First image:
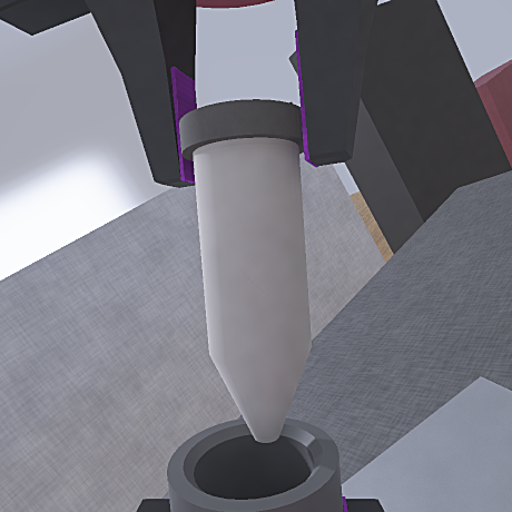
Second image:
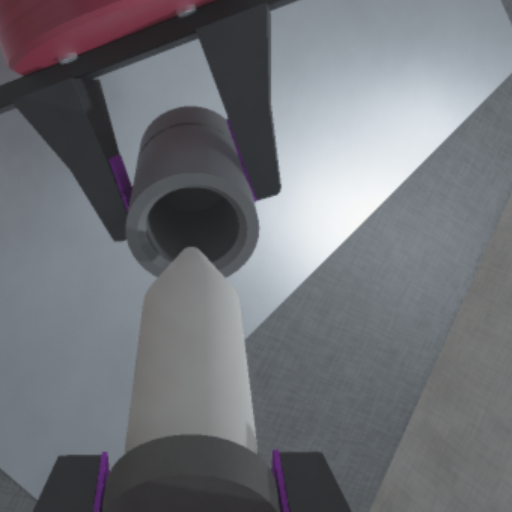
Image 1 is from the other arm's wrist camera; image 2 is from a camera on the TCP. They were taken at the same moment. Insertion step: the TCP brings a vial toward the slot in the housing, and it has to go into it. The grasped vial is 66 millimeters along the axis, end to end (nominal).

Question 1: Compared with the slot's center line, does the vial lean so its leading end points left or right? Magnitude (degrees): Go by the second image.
Right, 0.9 degrees
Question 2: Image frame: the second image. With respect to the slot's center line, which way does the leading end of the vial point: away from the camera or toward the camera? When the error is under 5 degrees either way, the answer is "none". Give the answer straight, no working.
none
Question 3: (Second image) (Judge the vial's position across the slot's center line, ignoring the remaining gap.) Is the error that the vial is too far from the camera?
Yes
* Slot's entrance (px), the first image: x=253, y=454
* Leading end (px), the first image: x=266, y=436
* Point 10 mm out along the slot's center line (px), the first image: x=248, y=405
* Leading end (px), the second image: x=191, y=255
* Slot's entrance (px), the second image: x=192, y=232
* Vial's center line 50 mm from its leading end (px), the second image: x=191, y=432
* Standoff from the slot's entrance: 0.02 cm
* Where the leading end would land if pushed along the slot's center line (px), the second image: x=191, y=255
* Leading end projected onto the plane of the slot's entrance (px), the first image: x=266, y=437
